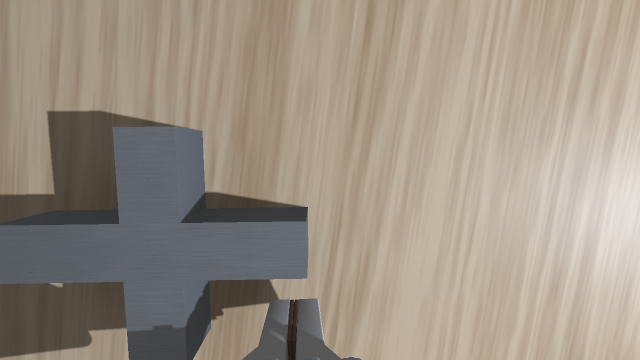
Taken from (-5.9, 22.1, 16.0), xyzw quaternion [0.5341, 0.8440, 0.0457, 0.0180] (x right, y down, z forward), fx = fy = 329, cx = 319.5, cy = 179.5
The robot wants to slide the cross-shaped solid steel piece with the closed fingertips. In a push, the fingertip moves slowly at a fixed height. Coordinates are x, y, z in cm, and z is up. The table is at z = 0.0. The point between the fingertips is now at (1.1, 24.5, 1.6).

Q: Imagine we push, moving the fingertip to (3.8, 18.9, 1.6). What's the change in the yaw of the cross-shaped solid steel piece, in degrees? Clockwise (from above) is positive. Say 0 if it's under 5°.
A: 27
